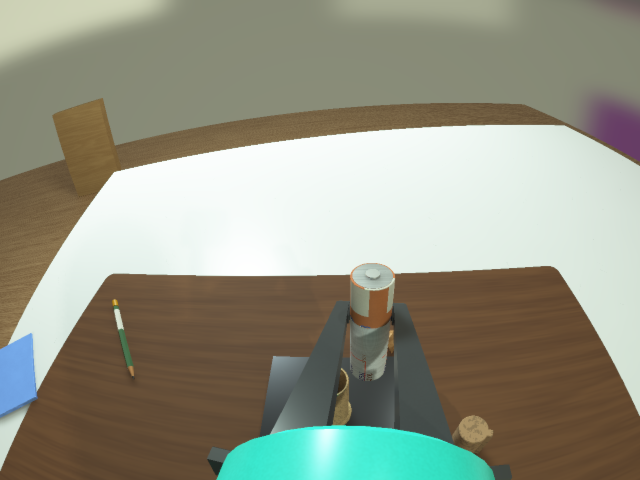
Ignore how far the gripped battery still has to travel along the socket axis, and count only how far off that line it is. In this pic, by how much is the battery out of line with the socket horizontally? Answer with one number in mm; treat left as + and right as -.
-23.6 mm
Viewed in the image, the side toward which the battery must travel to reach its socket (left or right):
Left
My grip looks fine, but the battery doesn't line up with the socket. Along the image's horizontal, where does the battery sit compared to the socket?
To the right of it.
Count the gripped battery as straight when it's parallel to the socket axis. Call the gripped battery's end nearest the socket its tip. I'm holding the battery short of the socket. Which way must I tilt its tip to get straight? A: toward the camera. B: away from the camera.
B
